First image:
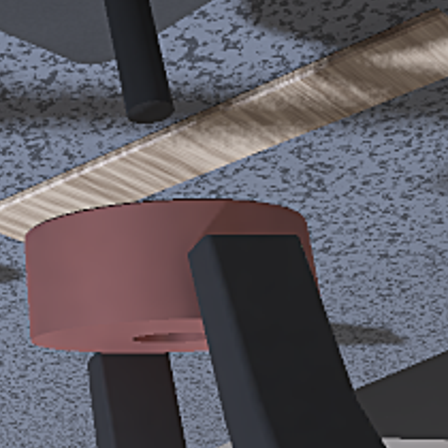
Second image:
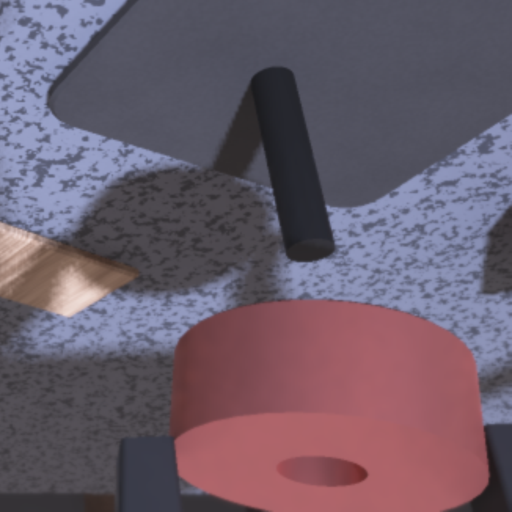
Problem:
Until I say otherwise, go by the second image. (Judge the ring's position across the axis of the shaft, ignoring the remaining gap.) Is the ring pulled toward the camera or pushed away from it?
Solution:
pulled
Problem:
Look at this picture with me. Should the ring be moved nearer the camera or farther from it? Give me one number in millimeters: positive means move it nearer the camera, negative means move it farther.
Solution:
-2 mm
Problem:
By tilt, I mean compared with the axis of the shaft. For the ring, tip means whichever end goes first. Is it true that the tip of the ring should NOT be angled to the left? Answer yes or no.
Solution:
no
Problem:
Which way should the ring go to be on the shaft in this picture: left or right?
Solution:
right
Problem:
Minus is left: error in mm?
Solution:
-2 mm
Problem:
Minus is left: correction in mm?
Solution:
2 mm
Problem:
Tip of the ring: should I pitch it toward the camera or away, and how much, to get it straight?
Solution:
Toward, 4°
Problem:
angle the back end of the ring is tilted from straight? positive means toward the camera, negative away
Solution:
+4°
